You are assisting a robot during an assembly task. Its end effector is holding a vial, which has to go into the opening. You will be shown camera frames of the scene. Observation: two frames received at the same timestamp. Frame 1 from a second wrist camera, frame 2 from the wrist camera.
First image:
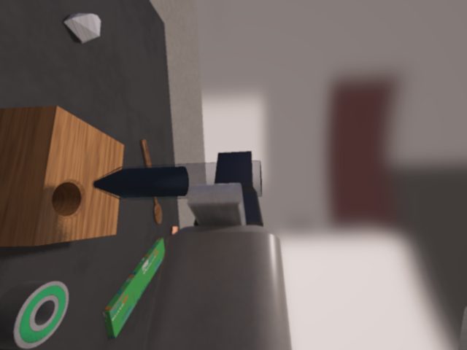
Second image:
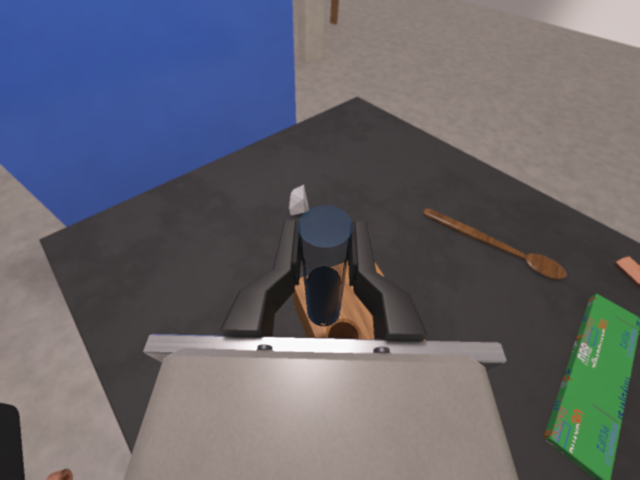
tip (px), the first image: [94, 184]
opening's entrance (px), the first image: [70, 198]
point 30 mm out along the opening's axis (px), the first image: [112, 197]
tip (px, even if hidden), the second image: [323, 321]
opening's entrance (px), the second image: [343, 335]
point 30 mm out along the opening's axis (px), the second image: [348, 320]
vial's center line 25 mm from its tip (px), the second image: [323, 306]
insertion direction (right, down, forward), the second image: [-0.04, 0.61, 0.79]
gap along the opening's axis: 27.7 mm
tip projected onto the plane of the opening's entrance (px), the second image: [321, 334]
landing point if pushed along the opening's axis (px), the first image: [52, 185]
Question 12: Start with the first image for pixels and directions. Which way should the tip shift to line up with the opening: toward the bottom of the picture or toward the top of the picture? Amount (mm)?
9.1 mm down
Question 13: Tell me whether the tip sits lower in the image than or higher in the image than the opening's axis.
higher
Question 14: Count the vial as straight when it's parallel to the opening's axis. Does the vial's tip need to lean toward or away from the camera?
It needs to lean toward the camera.
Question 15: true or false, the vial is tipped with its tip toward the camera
false
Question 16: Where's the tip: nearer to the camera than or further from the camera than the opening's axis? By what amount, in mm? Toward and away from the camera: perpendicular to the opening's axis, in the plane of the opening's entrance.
14.0 mm nearer
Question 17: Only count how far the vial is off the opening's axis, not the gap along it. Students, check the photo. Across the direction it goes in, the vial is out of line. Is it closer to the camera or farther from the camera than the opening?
Closer
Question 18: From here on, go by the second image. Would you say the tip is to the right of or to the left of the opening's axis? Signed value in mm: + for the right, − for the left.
-16.3
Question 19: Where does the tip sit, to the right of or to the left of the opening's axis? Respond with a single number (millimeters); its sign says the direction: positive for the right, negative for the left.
-16.3
